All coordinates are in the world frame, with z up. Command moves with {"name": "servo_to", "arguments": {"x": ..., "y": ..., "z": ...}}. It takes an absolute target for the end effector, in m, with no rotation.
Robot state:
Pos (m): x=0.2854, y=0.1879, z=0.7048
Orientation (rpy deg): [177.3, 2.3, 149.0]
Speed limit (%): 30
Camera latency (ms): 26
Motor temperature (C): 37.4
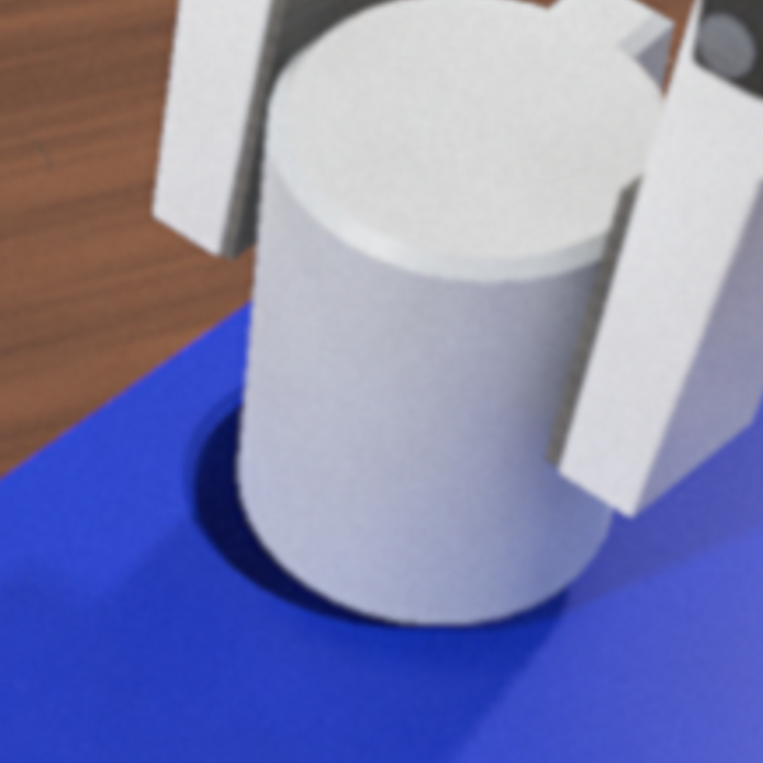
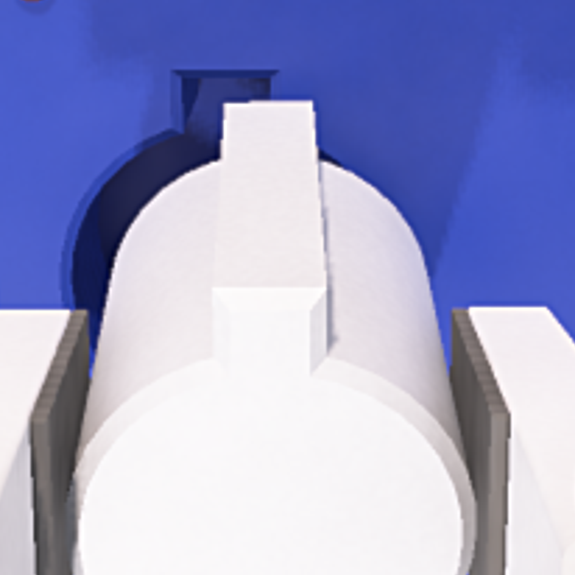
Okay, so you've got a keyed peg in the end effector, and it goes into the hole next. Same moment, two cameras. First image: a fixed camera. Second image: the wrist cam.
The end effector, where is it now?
x=0.2854, y=0.1879, z=0.7048

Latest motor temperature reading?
37.4 C
